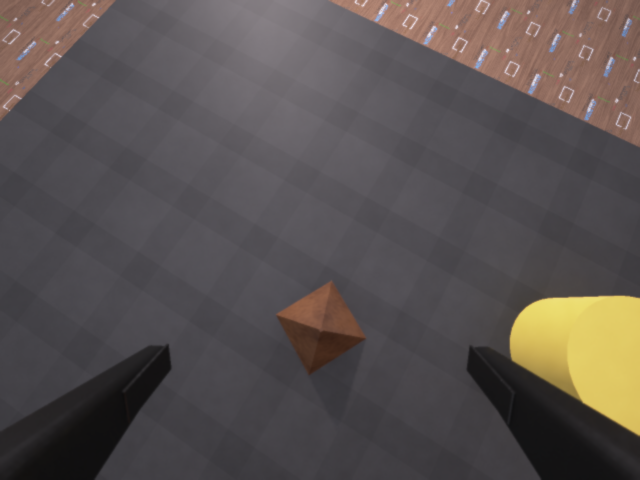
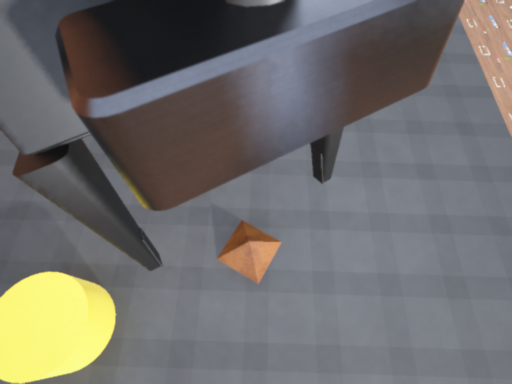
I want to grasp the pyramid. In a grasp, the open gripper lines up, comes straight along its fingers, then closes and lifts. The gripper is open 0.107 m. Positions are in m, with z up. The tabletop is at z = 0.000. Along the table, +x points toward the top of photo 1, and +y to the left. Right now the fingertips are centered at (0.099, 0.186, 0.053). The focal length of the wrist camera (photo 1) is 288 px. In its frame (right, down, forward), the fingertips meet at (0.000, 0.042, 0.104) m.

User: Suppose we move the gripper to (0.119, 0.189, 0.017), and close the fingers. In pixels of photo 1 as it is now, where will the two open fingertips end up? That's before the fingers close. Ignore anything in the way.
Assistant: (205, 301) and (420, 301)

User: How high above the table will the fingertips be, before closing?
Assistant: 0.017 m

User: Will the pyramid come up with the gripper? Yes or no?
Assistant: No

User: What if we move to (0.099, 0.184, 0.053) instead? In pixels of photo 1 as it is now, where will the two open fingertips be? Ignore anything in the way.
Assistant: (177, 356) and (474, 357)

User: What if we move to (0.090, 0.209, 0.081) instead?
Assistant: (21, 413) and (437, 415)

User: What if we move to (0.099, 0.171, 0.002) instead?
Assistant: (247, 340) and (449, 340)

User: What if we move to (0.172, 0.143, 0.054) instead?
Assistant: (293, 168) and (553, 170)
